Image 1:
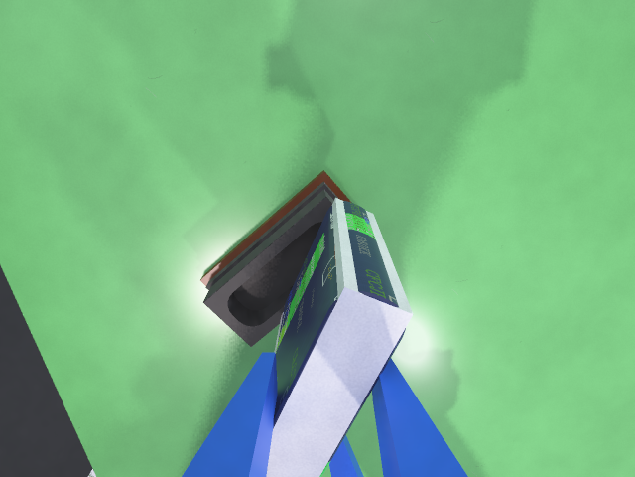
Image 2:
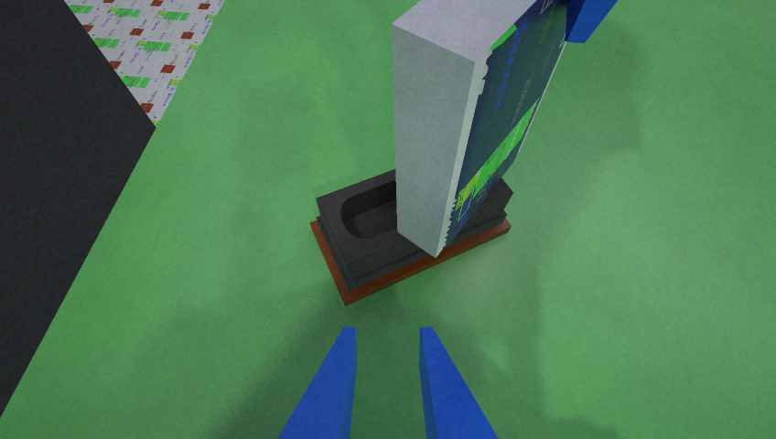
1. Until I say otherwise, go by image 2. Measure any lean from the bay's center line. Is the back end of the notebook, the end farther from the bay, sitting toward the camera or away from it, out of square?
Toward the camera
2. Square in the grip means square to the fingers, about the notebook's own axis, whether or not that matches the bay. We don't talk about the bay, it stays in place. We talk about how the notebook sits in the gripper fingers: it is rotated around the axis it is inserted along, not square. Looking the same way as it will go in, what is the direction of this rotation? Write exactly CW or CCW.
CW
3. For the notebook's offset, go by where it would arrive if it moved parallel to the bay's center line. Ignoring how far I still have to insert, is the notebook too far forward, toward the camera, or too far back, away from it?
It's too far back.
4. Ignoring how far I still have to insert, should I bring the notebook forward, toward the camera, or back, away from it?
I should bring it forward.
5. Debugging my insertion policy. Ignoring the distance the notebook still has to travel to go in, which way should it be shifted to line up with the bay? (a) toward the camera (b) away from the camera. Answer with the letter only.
a
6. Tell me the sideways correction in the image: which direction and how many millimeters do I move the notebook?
Left, 20.5 mm
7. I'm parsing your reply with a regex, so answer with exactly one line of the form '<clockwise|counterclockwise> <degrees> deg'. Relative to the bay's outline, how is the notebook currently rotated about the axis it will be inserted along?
counterclockwise 26 deg
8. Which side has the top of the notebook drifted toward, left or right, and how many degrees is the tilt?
Left, 3°
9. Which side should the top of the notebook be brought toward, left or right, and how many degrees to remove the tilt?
Right, 3°
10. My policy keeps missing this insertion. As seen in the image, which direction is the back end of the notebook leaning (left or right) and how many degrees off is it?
Left, 3 degrees
